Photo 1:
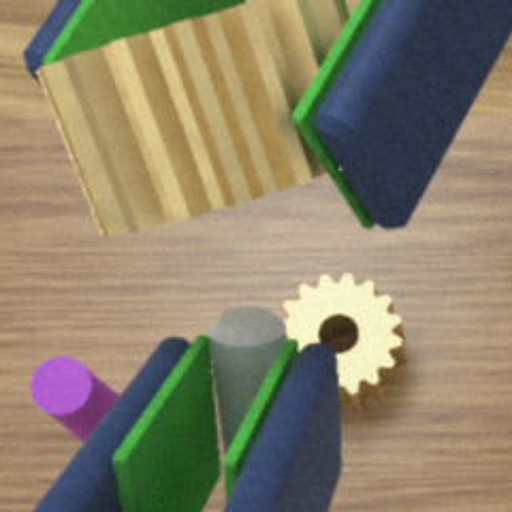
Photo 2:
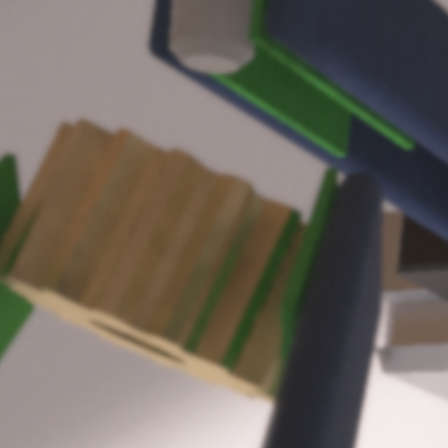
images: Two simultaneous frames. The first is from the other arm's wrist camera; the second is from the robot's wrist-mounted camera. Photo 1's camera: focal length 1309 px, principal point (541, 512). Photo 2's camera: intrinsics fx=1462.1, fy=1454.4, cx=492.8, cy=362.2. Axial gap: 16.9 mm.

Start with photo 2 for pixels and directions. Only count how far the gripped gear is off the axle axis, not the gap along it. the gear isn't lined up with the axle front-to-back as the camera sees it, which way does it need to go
back, away from the camera
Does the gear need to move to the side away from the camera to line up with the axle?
Yes
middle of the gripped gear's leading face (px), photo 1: (247, 189)
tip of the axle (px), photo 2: (210, 64)
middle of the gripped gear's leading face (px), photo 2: (206, 194)
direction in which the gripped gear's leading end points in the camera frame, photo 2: [0.39, -0.91, 0.16]
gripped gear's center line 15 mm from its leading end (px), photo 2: (153, 306)
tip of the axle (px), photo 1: (246, 316)
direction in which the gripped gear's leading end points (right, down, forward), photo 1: [0.26, 0.90, 0.36]
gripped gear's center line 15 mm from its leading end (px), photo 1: (204, 66)
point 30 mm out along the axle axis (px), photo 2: (194, 303)
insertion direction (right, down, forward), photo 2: [0.04, -0.99, 0.12]
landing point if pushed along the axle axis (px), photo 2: (215, 60)
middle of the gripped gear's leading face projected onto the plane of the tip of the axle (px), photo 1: (260, 313)
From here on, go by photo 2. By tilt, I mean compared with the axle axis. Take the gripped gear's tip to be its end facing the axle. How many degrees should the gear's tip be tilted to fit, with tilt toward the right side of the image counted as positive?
-21°
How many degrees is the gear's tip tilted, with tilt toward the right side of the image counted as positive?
21°
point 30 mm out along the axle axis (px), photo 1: (219, 85)
